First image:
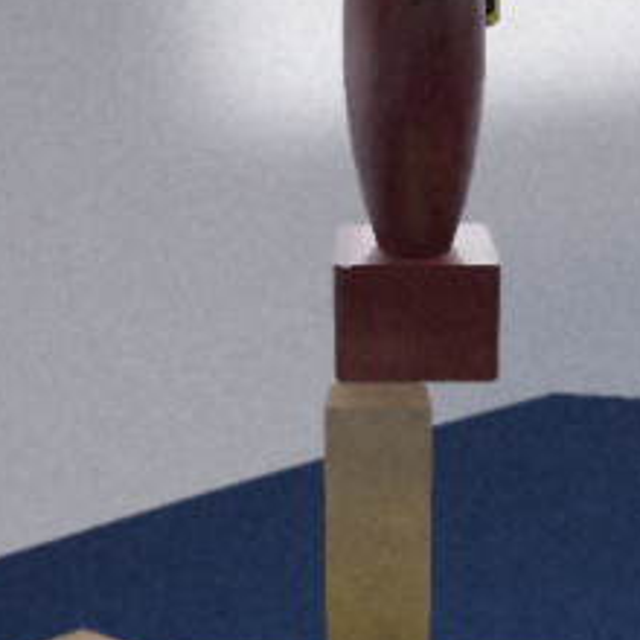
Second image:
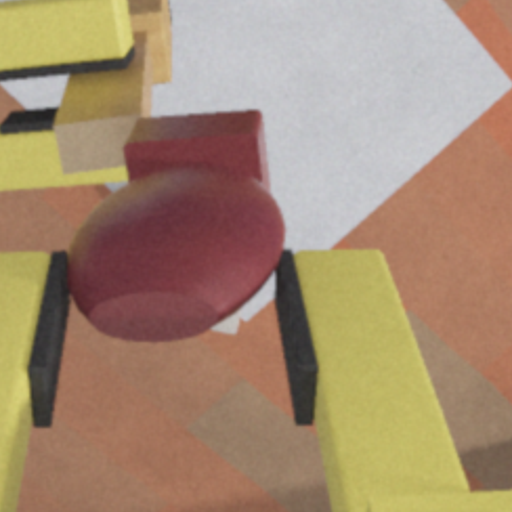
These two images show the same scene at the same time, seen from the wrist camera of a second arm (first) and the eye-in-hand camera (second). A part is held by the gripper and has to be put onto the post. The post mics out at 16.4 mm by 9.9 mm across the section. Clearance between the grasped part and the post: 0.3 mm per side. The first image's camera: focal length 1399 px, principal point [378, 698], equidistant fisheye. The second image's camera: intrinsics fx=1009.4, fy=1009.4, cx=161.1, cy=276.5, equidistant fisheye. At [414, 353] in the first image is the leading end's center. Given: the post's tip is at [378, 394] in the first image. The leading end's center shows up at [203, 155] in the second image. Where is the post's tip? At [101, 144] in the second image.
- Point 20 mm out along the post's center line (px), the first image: [378, 191]
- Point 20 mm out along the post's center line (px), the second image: [94, 189]
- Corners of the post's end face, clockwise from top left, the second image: [53, 126], [141, 113], [149, 163], [63, 174]
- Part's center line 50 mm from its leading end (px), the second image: [160, 293]
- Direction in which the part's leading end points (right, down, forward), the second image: [0.16, -0.49, 0.86]
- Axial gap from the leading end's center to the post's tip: 2 mm
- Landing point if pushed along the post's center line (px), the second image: [203, 151]
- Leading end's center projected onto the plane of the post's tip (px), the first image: [414, 370]

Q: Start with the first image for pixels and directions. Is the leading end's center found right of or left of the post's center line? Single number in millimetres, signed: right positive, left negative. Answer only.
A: 4

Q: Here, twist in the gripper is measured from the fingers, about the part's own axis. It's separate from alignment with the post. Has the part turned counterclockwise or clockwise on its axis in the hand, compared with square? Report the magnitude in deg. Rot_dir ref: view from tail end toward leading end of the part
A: Counterclockwise, 7 deg

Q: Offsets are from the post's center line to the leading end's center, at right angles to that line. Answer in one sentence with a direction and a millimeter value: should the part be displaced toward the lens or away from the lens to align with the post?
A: It should be displaced 19 mm toward the lens.

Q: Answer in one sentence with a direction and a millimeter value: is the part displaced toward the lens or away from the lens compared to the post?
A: It is displaced 19 mm away from the lens.

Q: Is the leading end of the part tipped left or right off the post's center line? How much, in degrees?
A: 0 deg

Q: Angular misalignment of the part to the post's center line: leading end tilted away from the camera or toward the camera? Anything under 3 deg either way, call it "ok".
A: Away

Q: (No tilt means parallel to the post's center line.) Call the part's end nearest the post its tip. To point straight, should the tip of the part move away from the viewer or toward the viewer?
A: toward

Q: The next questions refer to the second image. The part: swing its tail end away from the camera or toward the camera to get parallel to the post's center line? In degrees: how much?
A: Toward, 1 deg

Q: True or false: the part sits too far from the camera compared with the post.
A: True

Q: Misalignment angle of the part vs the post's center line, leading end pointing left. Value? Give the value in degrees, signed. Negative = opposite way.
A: -9

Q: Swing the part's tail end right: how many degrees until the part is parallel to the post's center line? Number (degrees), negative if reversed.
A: 9
